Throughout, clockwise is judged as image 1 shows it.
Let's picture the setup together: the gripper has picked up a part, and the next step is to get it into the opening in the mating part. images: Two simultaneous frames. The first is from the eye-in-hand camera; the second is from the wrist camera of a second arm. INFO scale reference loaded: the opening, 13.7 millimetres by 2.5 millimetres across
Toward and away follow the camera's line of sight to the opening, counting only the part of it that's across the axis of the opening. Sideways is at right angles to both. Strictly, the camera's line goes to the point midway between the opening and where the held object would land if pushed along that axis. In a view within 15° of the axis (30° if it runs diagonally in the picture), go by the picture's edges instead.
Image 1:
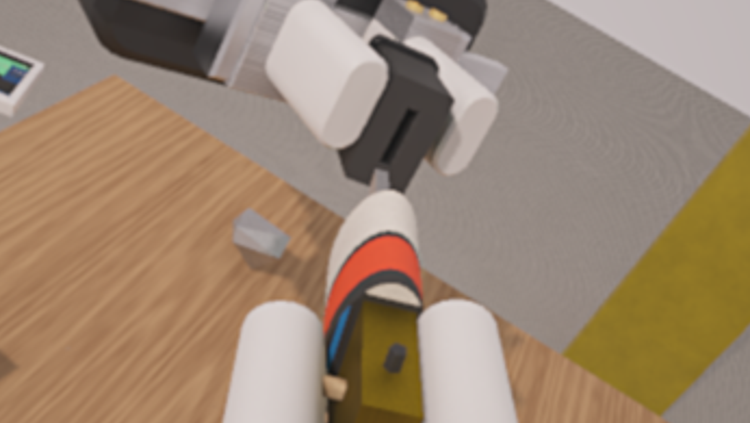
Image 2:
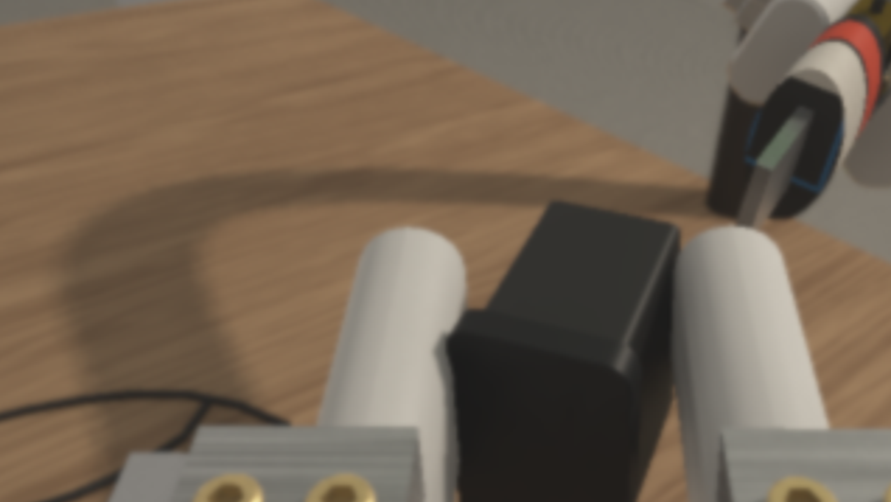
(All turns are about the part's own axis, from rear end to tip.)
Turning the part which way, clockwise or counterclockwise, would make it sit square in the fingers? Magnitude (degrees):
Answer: counterclockwise, 16.4°

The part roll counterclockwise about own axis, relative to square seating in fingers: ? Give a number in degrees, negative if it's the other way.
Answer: -16.4
